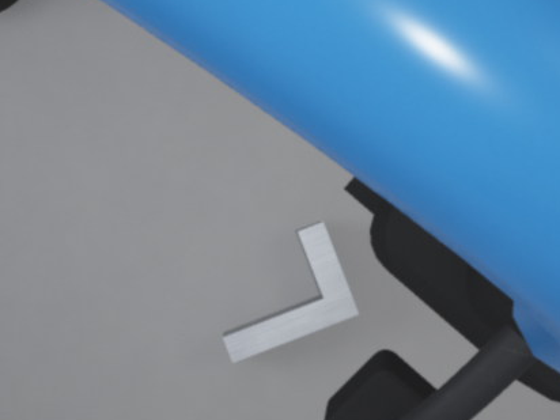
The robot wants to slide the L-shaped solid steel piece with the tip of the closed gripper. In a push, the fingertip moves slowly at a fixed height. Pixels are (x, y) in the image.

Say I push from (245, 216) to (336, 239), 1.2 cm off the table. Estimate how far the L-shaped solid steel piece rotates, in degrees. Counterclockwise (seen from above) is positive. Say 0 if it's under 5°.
-28
